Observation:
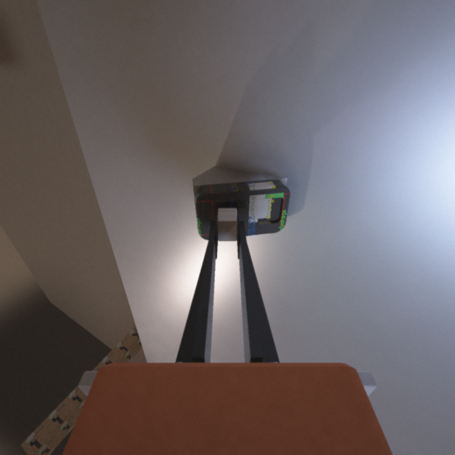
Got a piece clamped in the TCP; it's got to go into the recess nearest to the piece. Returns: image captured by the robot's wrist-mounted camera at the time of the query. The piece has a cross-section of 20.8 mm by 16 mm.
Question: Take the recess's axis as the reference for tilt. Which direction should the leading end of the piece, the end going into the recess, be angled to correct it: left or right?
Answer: left
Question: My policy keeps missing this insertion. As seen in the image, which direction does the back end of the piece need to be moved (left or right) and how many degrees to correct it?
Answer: Right, 10 degrees
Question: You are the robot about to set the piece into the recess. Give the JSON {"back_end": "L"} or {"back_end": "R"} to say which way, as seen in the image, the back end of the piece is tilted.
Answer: {"back_end": "L"}
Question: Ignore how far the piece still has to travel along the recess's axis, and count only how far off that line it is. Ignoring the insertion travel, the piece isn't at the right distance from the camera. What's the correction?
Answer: Bring it closer to the camera.
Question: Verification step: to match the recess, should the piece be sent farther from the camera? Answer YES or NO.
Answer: NO
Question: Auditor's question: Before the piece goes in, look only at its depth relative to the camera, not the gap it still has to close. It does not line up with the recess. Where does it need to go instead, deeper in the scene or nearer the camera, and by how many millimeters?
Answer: Nearer the camera, 2.1 mm
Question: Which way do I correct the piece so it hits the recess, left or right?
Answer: left
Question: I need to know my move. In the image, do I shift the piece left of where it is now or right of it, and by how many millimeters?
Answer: Left of it, 1.5 mm
